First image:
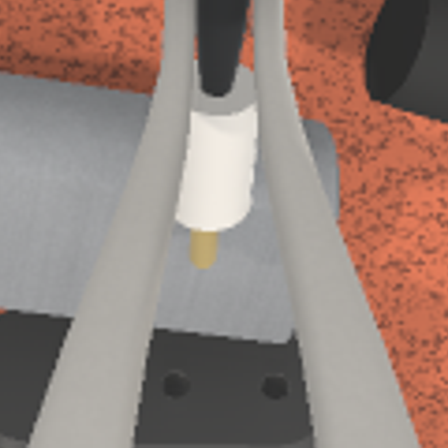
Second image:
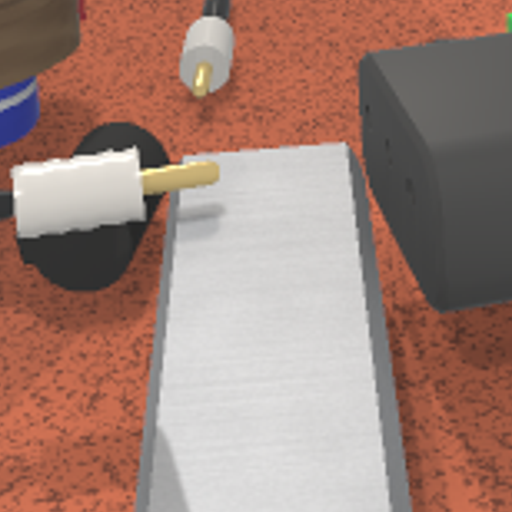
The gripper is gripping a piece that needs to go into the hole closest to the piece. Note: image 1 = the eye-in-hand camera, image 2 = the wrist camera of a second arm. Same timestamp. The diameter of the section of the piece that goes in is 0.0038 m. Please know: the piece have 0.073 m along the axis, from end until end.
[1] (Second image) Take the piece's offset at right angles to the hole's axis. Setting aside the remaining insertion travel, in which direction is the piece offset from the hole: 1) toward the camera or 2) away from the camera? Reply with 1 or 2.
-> 2

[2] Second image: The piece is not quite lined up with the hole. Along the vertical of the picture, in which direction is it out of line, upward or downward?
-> Upward

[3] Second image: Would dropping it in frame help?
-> Yes
